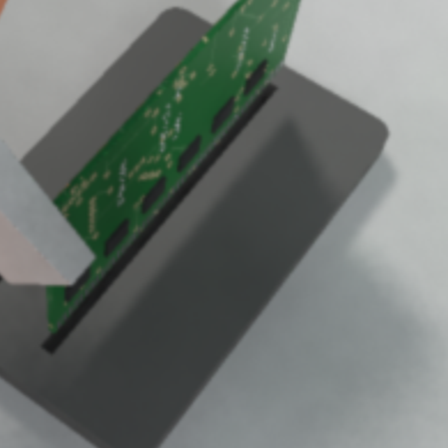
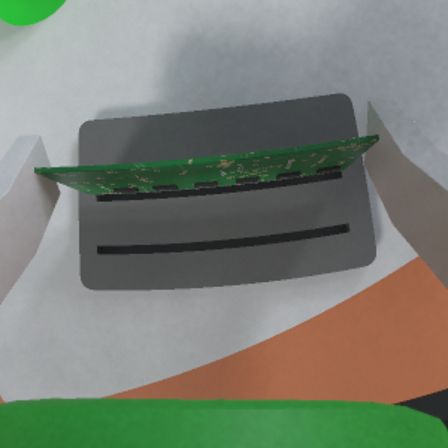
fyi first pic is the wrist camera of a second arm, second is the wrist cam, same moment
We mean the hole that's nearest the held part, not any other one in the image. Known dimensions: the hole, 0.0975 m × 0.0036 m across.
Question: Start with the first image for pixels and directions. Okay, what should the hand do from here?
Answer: Move the held part 0.7 mm left. Then push it straight in.
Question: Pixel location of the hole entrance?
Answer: (167, 207)
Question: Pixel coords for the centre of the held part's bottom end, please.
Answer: (174, 188)
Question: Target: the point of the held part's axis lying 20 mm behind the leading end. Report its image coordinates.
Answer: (181, 139)
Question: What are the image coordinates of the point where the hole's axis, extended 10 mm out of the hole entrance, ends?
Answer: (171, 185)
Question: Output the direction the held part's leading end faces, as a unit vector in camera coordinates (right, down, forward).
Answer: [-0.01, 0.46, 0.89]
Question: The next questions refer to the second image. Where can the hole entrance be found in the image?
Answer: (217, 189)
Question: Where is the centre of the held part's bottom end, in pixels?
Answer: (215, 185)
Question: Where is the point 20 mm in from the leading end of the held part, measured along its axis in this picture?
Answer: (211, 177)
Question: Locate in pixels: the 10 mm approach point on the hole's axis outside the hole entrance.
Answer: (216, 186)
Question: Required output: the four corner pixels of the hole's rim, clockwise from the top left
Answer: (97, 193), (339, 169), (341, 178), (97, 201)
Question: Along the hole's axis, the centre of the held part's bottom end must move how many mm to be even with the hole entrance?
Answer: 8.8 mm
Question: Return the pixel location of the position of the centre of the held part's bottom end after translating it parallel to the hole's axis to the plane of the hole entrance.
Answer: (216, 188)
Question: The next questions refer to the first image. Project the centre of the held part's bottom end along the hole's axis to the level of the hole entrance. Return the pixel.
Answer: (170, 208)
